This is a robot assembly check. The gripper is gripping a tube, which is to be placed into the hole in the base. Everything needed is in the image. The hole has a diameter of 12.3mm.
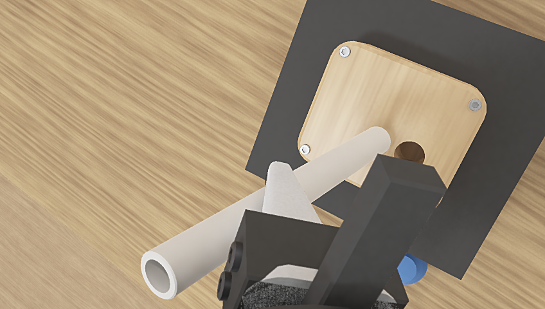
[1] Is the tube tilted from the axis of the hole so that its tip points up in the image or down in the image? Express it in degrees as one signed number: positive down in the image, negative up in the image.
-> -7

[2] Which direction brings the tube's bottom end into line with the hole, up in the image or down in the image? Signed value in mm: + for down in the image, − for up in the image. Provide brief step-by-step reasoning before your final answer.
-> Tip at [377, 140], hole at [409, 156]
Gap along the axis ≈ 3.9 mm
Pushed straight in, it lands at [378, 138]
Its miss has a component of 15.3 px up in the image
Scale that way ≈ 2.4 px/mm
Offset = 15.3 / 2.4 = 6.4 mm
So: 6.4
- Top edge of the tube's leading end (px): [377, 126]
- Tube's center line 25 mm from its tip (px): [349, 157]
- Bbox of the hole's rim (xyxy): [393, 141, 424, 170]
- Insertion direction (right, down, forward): [0.36, -0.18, 0.91]
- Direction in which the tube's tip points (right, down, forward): [0.58, -0.28, 0.76]
